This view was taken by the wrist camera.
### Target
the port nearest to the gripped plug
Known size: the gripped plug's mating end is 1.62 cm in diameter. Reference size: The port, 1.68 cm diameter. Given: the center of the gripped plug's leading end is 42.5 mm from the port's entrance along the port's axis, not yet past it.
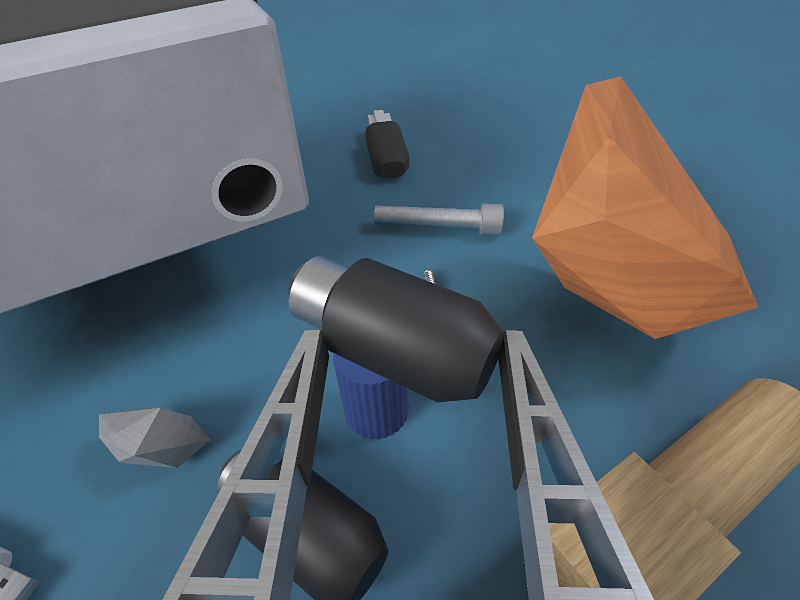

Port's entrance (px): (248, 191)
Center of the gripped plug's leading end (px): (302, 284)
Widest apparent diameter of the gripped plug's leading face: 47 px
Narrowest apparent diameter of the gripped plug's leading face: 25 px
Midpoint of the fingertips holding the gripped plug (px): (412, 343)
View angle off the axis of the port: 34.9°
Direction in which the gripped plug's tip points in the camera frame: [-0.87, -0.36, 0.35]
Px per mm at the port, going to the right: 3.5
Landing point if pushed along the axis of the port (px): (248, 192)
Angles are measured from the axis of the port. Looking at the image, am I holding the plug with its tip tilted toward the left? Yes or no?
Yes
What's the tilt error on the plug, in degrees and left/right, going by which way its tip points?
30.6° left
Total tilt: 31.4°
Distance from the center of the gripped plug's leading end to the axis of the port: 0.3 mm
